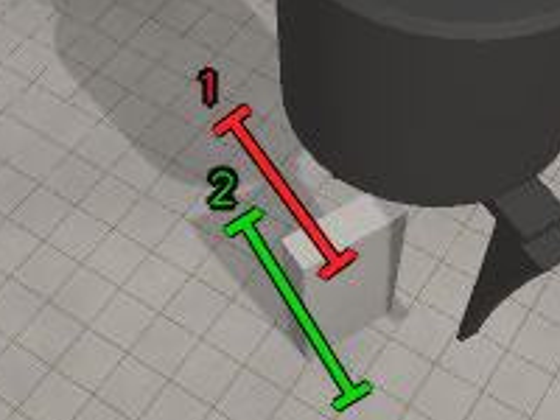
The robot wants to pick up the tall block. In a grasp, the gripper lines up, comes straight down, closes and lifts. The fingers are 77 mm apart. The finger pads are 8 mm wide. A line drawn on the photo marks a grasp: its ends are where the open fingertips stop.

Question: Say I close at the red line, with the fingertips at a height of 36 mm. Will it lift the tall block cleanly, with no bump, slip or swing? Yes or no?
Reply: No
